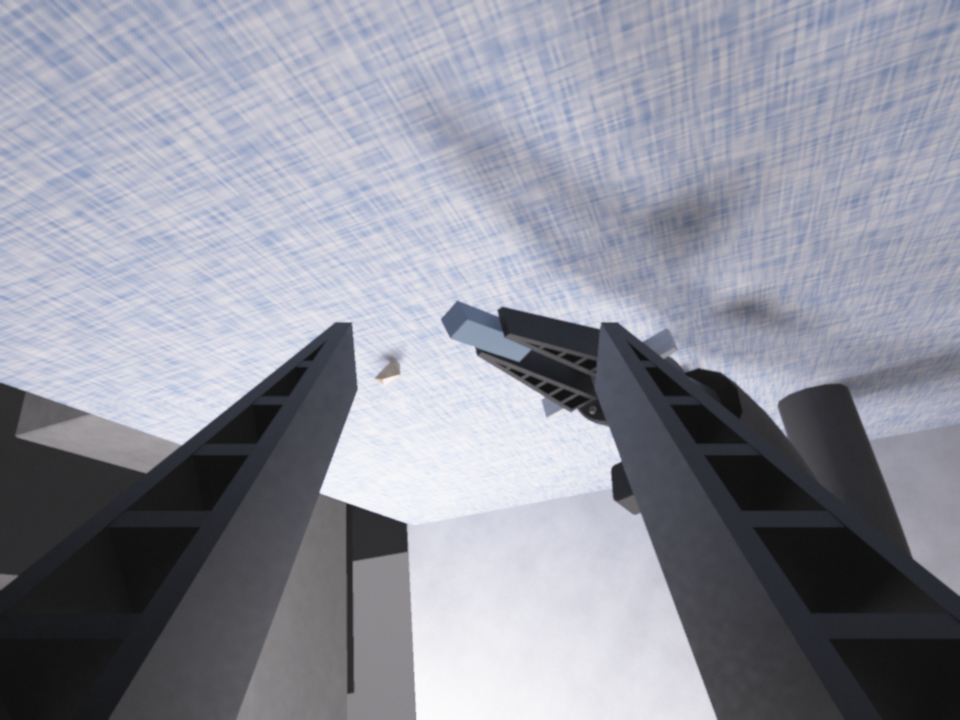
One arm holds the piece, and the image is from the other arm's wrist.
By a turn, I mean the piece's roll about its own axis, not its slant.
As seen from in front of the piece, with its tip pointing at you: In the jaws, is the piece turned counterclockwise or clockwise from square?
counterclockwise

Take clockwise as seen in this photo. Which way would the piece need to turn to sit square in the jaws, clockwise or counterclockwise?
clockwise
